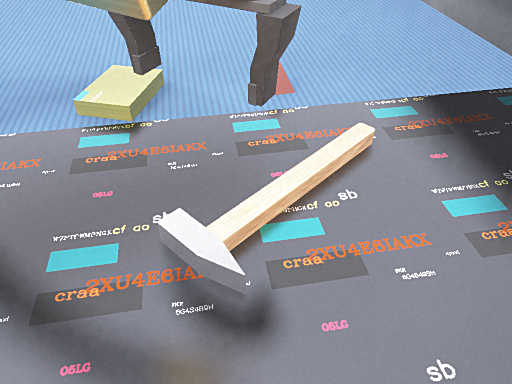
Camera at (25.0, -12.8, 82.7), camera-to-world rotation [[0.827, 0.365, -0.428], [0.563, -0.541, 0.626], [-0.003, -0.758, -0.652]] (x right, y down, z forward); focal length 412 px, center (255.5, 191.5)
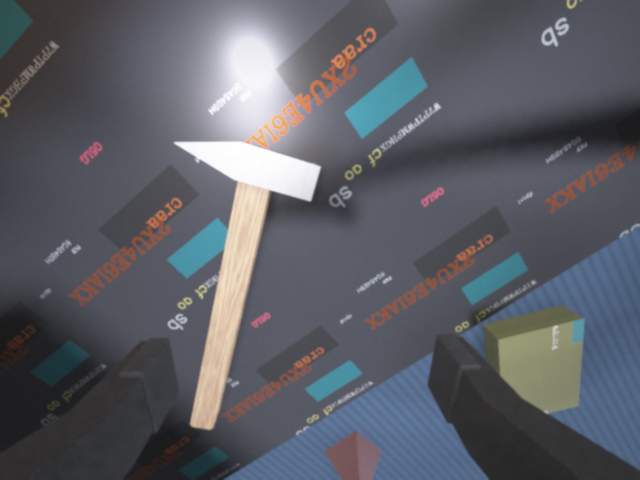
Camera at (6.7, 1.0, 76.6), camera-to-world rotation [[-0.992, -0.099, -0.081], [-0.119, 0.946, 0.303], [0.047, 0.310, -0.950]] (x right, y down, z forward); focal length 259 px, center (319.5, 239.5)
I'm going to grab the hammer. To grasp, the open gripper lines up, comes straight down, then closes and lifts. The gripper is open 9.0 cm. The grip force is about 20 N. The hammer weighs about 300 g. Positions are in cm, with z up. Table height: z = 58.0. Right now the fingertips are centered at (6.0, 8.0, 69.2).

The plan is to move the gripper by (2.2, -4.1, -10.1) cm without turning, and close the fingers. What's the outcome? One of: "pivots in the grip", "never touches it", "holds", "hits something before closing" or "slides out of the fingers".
holds

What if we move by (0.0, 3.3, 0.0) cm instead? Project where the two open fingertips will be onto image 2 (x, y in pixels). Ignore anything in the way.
(179, 435) and (410, 427)
